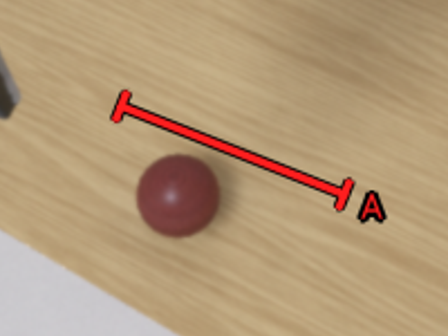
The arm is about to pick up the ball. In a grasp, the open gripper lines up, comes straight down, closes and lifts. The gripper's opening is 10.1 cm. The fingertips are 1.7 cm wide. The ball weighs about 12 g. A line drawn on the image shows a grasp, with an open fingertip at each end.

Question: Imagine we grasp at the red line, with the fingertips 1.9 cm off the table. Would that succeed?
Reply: No
